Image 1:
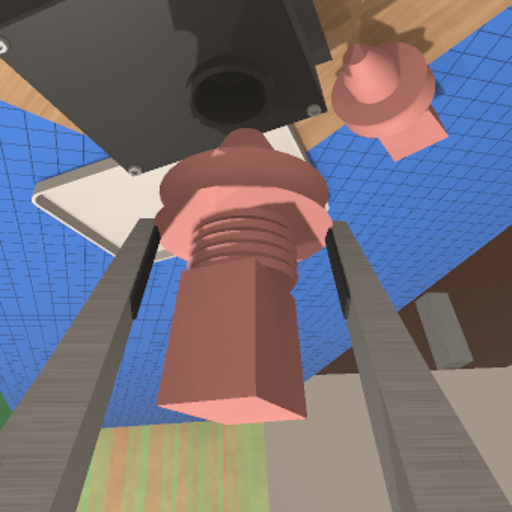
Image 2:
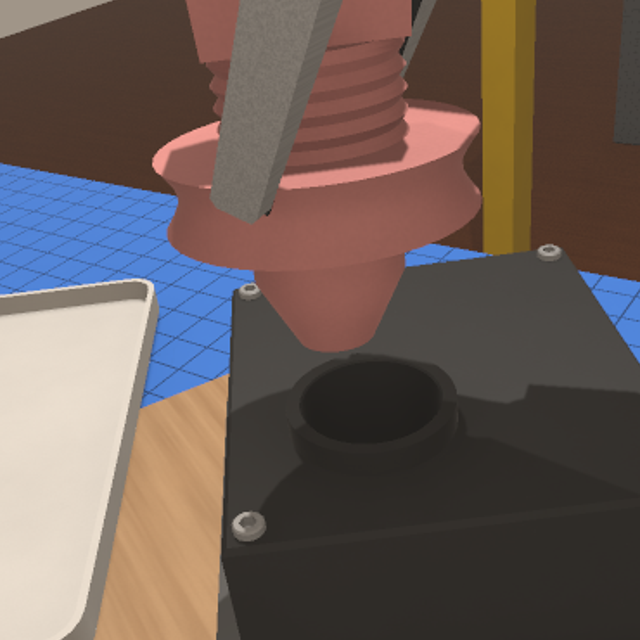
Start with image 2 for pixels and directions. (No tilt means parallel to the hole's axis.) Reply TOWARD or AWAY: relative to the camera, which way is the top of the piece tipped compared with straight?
AWAY
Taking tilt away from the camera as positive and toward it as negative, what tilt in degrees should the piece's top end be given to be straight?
-5°
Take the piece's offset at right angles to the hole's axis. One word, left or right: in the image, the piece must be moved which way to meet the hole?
right
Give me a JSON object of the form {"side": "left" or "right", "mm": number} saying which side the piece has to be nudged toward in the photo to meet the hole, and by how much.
{"side": "right", "mm": 5.5}
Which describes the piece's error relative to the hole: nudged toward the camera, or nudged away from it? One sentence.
It's nudged toward the camera.
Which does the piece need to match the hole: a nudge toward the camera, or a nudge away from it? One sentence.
It needs a nudge away from the camera.
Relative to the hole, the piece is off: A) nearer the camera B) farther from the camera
A
